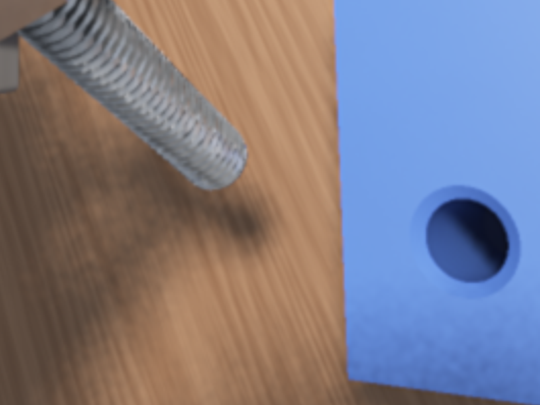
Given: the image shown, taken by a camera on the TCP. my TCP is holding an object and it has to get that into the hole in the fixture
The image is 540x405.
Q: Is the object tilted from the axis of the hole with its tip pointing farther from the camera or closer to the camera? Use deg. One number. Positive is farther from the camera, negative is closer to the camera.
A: 6
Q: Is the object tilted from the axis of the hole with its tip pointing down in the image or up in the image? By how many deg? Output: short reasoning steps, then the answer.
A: Tip at [217, 158]
50 mm back along its center line: [75, 24]
If it were straight, that would be at [37, 157]
The difference has a component of 129.5 px up in the image
At about 7.65 px/mm, that's 129.5 / 7.65 = 16.9 mm
Its rear end leans asin(16.9 / 50) = 20° that way, so its tip points down in the image
Answer: 20° down
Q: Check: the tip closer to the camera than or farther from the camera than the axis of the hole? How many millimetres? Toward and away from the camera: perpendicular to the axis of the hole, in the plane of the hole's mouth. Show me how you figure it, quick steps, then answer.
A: Tip at [217, 158], hole at [463, 241]
Gap along the axis ≈ 5.4 mm
Pushed straight in, it lands at [230, 158]
Its miss has a component of 217.4 px farther from the camera
Scale that way ≈ 5.71 px/mm
Offset = 217.4 / 5.71 = 38.1 mm
Answer: 38.1 mm farther
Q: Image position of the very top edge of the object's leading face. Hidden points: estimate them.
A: [217, 127]
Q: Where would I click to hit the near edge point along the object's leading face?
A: [247, 156]
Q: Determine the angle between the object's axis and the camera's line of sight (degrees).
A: 31
